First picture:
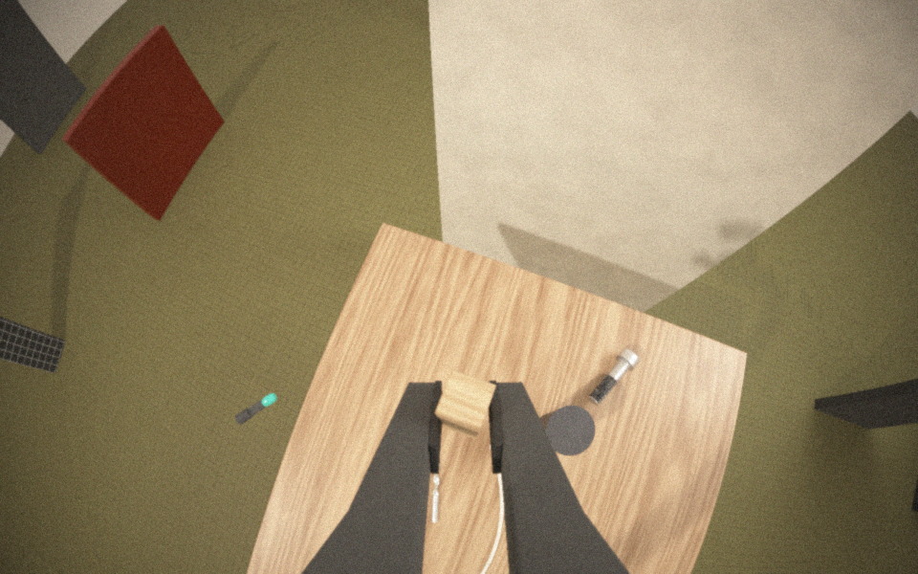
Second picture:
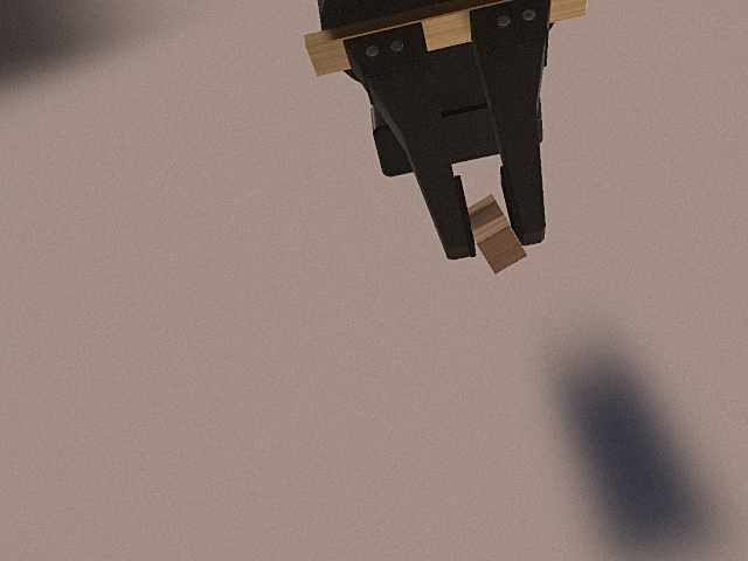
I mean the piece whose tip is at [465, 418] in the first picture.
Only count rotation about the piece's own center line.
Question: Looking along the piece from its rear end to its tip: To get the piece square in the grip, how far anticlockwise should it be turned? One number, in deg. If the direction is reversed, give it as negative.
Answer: +20
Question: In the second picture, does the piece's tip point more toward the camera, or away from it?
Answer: Toward
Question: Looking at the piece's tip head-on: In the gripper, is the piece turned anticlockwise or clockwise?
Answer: Anticlockwise
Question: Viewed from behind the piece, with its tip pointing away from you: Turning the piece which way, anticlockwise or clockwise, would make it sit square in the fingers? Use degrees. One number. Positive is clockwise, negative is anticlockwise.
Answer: -20
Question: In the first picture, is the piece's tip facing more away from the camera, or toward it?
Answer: Away
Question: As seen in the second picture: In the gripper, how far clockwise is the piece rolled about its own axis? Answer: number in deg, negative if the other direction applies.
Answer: -20
